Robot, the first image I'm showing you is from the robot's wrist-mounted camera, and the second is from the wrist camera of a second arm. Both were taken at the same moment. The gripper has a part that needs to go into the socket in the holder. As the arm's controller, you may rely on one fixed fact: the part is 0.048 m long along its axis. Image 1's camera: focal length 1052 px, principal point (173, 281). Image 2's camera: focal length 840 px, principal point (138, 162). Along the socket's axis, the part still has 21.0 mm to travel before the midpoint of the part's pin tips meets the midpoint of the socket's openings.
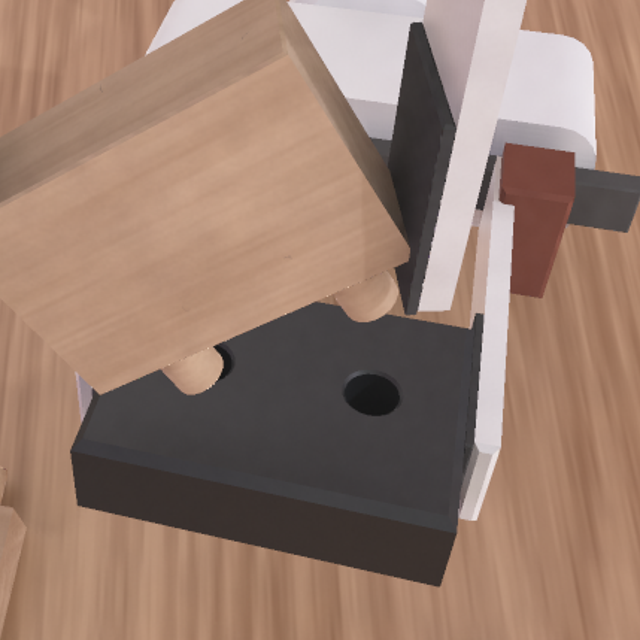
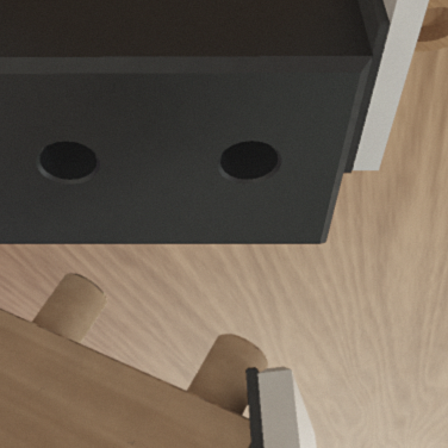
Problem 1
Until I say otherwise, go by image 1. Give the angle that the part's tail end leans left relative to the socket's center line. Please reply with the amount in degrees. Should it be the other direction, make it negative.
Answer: 31.1

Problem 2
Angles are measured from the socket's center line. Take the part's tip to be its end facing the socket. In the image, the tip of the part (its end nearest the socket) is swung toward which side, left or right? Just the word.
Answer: right

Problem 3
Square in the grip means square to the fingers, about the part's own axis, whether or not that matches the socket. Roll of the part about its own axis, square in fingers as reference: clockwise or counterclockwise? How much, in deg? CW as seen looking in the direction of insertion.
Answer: 0.3 degrees clockwise

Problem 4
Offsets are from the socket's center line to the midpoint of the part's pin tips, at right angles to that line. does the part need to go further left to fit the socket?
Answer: no

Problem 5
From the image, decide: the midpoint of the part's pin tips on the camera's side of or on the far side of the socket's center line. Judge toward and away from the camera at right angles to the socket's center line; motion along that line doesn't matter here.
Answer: camera's side

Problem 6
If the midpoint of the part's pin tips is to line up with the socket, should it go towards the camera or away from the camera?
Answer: away

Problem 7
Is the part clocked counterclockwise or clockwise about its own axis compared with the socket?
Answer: counterclockwise

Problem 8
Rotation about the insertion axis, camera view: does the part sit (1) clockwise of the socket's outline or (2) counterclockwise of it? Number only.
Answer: 2
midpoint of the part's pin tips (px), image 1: (284, 339)
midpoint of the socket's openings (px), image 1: (287, 376)
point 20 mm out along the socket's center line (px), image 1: (295, 292)
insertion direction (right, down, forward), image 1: [0.01, 0.72, 0.69]
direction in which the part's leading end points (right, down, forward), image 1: [0.53, 0.62, 0.58]
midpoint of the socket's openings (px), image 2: (158, 163)
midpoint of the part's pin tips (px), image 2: (161, 315)
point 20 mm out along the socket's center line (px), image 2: (159, 267)
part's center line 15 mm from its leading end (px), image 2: (108, 399)
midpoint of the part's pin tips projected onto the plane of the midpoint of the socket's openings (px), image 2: (160, 208)
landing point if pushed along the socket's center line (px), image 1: (277, 427)

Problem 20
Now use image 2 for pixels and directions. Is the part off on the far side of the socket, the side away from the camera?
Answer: Yes
